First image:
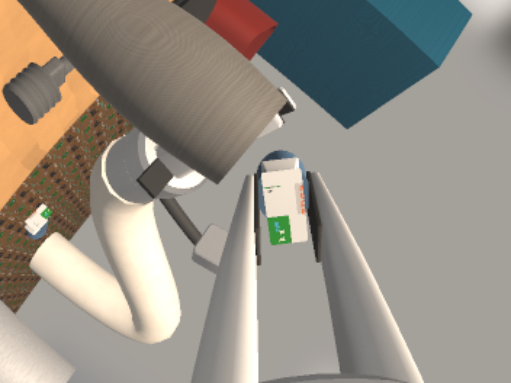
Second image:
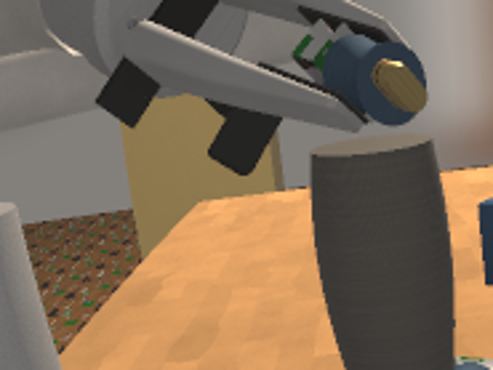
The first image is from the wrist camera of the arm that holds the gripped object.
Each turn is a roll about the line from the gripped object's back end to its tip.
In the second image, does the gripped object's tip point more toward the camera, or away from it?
toward
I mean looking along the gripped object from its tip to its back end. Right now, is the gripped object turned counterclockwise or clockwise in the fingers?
clockwise
